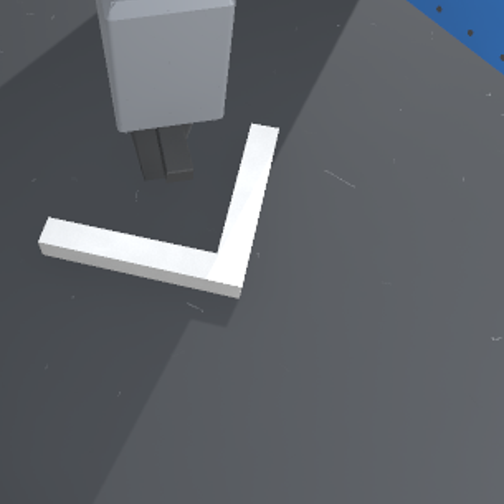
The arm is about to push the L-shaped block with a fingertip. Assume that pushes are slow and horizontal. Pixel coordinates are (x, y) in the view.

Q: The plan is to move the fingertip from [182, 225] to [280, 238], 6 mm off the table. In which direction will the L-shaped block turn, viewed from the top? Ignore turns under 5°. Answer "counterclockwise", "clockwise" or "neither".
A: neither
